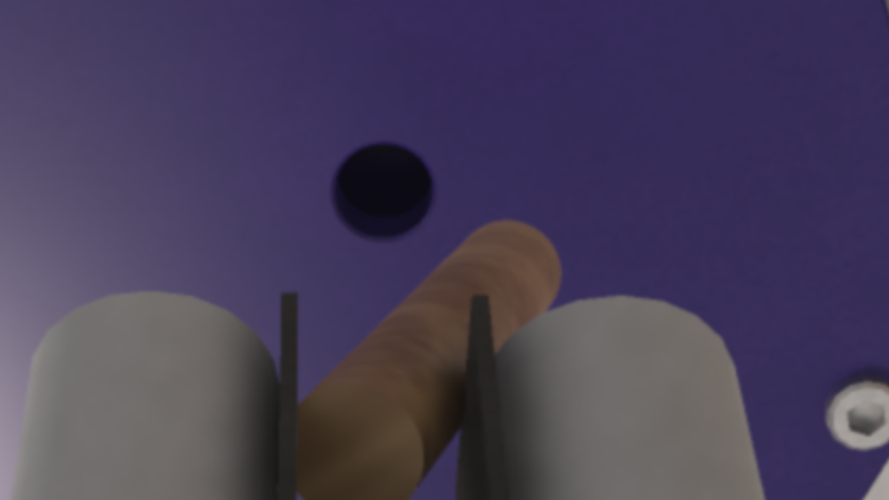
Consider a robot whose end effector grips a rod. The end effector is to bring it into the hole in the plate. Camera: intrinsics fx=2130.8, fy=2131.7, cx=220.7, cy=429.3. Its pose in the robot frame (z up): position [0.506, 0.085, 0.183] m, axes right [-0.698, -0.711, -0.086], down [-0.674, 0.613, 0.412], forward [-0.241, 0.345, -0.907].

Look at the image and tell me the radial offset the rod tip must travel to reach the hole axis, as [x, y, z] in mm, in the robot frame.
[2.8, 9.4, 0.0]

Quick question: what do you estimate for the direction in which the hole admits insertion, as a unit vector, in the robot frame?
[0.00, 0.00, -1.00]

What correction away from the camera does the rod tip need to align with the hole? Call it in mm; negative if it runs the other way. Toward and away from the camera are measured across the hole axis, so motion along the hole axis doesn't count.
4.0

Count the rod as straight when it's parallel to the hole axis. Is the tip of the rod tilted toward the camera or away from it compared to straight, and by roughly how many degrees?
Away from the camera, 8.4°

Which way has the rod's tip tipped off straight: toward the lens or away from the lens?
Away from the lens, by 8.4°.

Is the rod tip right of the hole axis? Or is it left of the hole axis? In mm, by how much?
9.0 mm right

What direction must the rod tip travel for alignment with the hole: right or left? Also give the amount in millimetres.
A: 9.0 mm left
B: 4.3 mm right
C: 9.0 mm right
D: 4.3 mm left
A

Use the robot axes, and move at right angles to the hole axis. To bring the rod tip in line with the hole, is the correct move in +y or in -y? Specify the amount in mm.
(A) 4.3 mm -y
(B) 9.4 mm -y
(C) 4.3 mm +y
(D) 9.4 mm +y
D

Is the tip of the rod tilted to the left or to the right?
The tip is tilted to the right.

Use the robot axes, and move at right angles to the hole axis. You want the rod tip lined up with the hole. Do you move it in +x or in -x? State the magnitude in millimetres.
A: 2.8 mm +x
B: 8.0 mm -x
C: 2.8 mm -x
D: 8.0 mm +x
A

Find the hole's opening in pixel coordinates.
x=383, y=192

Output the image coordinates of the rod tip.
x=507, y=272

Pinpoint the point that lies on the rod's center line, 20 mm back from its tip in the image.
x=447, y=343

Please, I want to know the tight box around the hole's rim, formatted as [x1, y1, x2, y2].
[334, 144, 432, 238]

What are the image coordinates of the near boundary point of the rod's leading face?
x=508, y=220

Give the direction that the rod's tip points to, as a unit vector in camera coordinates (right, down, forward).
[0.30, -0.27, 0.91]

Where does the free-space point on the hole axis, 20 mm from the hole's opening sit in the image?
x=379, y=277

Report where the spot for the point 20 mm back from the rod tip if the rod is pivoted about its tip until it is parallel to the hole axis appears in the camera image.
x=520, y=390

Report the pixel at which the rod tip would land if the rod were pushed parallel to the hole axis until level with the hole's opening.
x=493, y=140

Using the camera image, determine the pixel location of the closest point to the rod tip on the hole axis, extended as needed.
x=376, y=332
